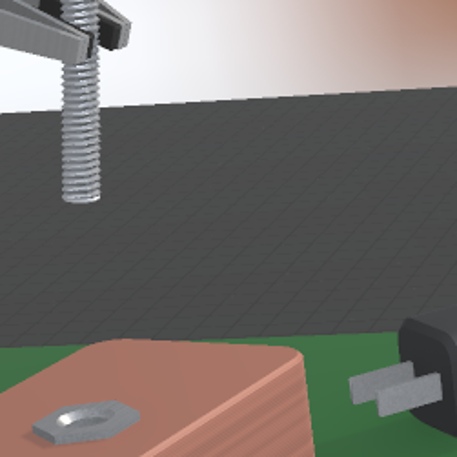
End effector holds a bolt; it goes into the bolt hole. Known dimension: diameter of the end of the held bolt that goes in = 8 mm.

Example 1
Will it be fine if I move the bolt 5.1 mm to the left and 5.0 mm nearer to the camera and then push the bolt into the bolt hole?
No. Swing the bolt's rear end 7° to the left, pivoting on its bottom. Then make that move, and guide it straight in.

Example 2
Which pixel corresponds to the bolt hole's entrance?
(85, 417)

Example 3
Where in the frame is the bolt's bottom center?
(81, 199)

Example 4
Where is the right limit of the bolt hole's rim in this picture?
(107, 414)

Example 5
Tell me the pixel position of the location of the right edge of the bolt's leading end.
(100, 198)

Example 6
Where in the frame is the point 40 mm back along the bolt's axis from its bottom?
(80, 5)

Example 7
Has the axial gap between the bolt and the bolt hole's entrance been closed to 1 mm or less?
no

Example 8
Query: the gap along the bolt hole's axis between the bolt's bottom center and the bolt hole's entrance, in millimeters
44.4 mm

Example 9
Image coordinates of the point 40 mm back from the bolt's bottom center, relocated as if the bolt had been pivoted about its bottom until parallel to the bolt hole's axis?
(55, 7)
